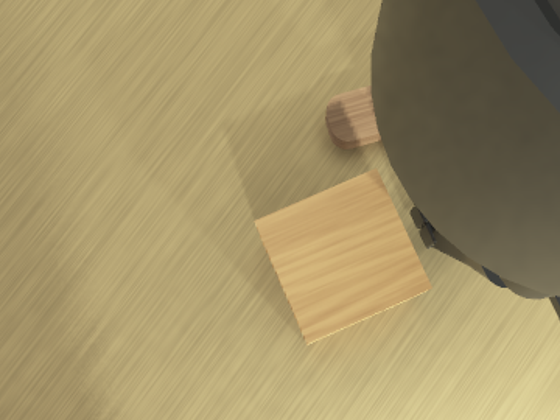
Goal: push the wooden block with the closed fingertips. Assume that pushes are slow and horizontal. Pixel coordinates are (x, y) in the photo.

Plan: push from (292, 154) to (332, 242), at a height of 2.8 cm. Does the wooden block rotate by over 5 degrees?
No

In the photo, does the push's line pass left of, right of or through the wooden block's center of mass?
Through it
